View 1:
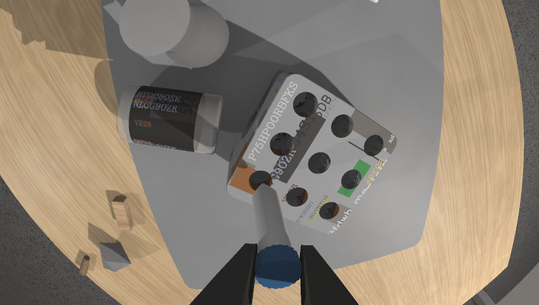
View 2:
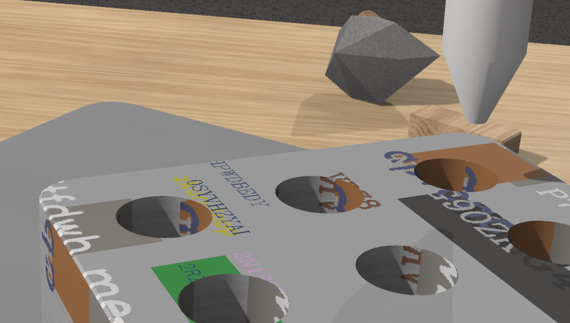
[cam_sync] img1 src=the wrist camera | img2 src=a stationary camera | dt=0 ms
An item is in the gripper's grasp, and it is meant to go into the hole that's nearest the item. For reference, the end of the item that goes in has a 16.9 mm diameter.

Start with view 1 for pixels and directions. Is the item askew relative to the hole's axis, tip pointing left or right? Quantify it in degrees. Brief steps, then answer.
Tip at (263, 186)
50 mm back along its center line: (271, 232)
If it were straight, that would be at (270, 230)
The difference has a component of 1.1 px right
At about 1.87 px/mm, that's 1.1 / 1.87 = 0.6 mm
Its back end leans asin(0.6 / 50) = 1° that way, so its tip points left
Answer: left, 1°
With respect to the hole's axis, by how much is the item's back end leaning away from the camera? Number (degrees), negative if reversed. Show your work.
Tip at (263, 186)
50 mm back along its center line: (271, 232)
If it were straight, that would be at (270, 230)
The difference has a component of 2.4 px away from the camera
At about 1.42 px/mm, that's 2.4 / 1.42 = 1.7 mm
Its back end leans asin(1.7 / 50) = 2° that way, so its tip points towards the camera
Answer: 2
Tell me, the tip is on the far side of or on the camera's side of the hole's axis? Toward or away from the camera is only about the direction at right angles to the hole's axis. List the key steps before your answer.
View 1: tip at (263, 186), hole at (260, 181)
View 2: tip at (476, 120), hole at (455, 174)
Let g be the gap along the axis, d the offset away from view 1's camera, and s the offset to the right in view 1
s ≈ 1.3 mm
In view 1 it looks 3.6 mm out along the axis: 0.47 g + 0.88 d - 0.01 s = 3.6
In view 2 it looks 11.7 mm out along the axis: 0.93 g + 0.11 d - 0.36 s = 11.7
Solving: g = 13.4 mm, d = -3.1 mm
Answer: camera's side
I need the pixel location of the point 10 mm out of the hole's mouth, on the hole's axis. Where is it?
(261, 187)
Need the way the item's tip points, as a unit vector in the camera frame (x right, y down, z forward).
[-0.11, -0.39, 0.91]
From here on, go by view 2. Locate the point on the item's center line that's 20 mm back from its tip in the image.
(486, 26)
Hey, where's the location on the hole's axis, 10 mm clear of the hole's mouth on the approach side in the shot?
(461, 131)
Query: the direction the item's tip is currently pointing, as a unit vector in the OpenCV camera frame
[-0.03, 0.92, 0.38]
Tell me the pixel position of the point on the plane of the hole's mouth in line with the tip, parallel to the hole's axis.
(467, 180)
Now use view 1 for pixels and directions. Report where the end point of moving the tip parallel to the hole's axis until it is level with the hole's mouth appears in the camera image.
(261, 177)
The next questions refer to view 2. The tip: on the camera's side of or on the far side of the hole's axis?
camera's side
